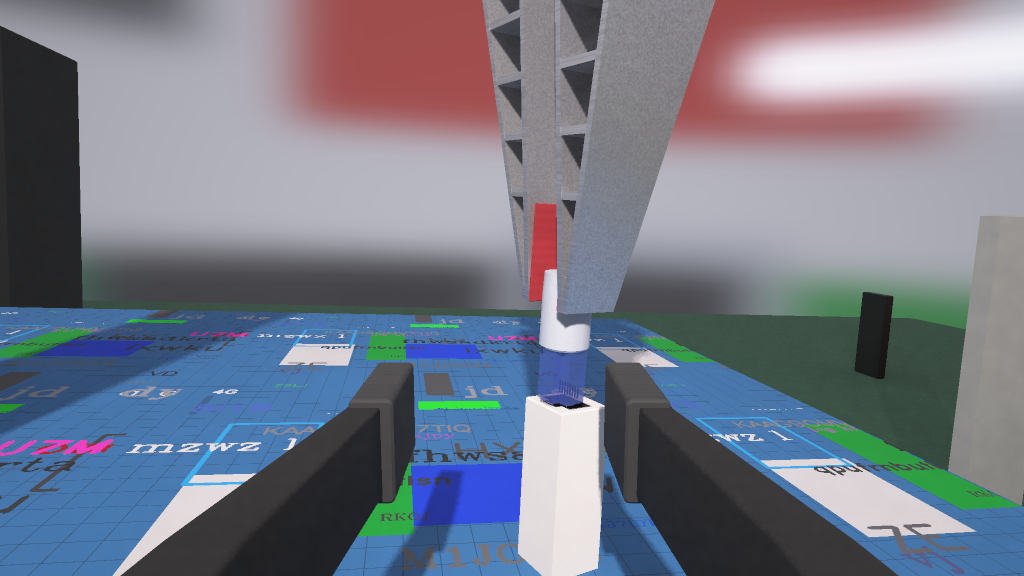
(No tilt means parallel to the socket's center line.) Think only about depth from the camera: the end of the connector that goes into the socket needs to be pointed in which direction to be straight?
Toward the camera
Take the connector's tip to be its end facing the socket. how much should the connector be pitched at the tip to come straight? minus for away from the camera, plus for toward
+2°
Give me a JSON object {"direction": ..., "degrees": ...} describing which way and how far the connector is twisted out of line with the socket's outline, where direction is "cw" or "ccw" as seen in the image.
{"direction": "ccw", "degrees": 9}
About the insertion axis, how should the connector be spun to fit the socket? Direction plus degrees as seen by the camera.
CW 9°
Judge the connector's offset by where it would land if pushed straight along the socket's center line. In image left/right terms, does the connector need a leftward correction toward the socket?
No
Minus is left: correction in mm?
1.9 mm
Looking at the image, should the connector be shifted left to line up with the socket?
No
